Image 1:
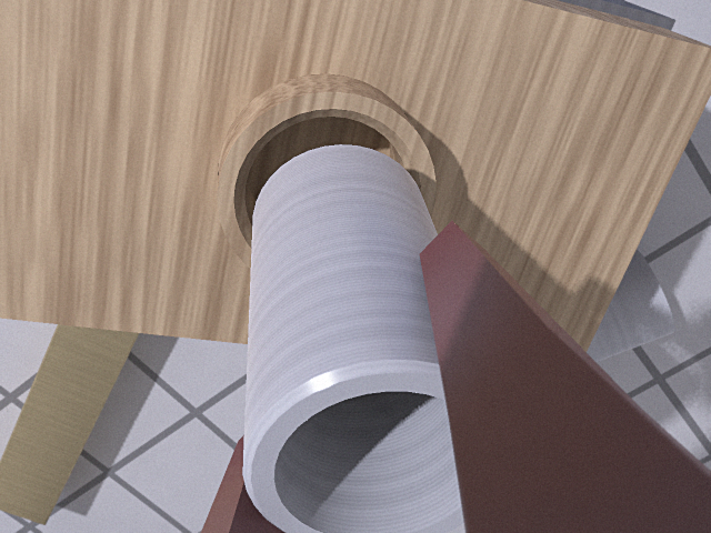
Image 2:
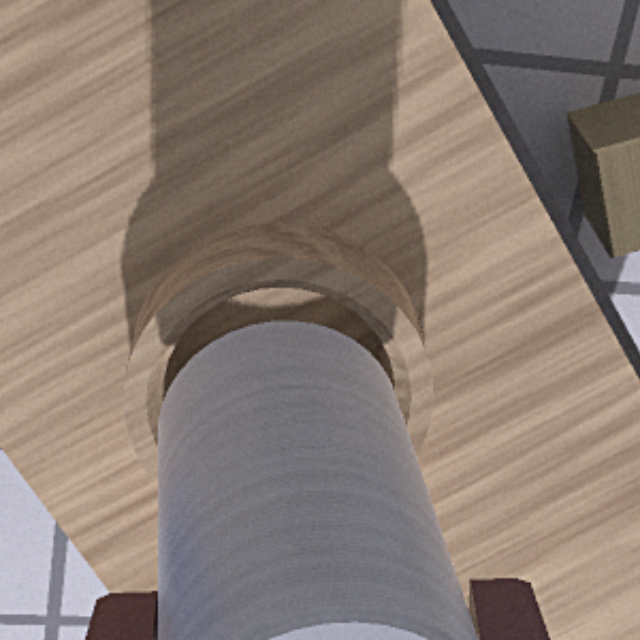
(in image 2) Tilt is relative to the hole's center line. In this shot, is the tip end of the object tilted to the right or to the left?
It's tilted to the left.

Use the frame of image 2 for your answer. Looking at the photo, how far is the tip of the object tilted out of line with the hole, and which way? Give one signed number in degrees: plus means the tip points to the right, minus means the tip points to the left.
-4.1°

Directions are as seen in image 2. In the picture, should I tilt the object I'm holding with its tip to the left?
No

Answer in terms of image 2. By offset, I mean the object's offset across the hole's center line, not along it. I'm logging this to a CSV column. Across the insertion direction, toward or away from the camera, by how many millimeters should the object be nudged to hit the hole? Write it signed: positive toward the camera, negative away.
-1.0
